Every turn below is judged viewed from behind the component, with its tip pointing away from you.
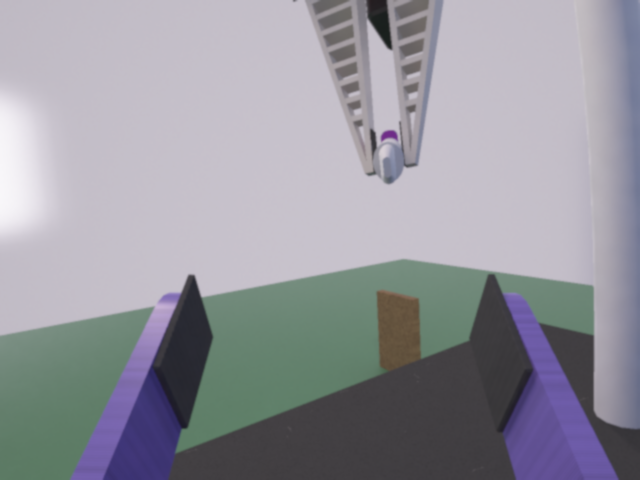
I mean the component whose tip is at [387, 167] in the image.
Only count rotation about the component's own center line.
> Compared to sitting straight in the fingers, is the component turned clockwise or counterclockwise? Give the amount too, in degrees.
counterclockwise, 7°

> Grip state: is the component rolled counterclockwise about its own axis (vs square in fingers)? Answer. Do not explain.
yes
